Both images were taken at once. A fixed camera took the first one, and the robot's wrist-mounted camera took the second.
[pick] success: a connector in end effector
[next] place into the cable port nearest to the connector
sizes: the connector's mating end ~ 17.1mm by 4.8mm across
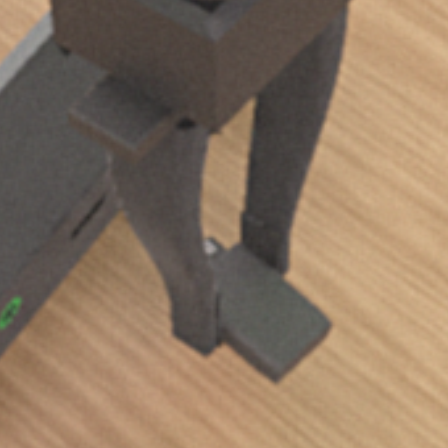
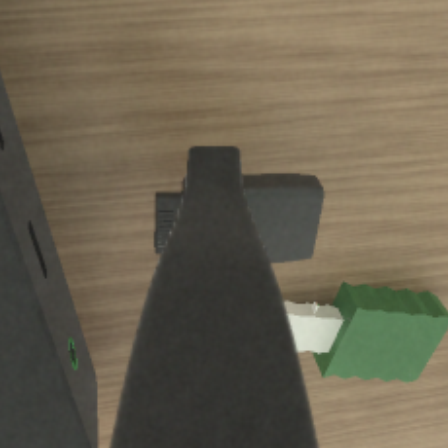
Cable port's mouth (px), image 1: (88, 216)
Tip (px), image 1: (190, 255)
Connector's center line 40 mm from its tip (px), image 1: (300, 350)
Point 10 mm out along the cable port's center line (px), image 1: (118, 235)
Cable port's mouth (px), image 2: (37, 250)
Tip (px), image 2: (155, 223)
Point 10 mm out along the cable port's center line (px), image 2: (76, 242)
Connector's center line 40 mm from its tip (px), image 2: (307, 217)
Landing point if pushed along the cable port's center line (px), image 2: (32, 247)
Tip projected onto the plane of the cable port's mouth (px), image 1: (97, 199)

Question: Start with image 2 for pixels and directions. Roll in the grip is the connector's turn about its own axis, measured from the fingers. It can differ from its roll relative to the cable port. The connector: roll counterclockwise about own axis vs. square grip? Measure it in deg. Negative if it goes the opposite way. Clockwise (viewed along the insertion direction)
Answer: -1

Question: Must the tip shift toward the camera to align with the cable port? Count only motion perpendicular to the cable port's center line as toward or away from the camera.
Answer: No

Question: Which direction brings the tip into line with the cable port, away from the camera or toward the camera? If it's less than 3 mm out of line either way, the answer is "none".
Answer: Away

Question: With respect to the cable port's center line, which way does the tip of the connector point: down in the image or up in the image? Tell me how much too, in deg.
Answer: Up, 8°

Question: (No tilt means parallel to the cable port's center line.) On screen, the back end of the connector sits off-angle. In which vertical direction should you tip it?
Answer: Up

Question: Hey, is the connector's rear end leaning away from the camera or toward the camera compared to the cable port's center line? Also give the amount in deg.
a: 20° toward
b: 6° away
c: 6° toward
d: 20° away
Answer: b

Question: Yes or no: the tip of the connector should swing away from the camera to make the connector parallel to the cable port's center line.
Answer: Yes
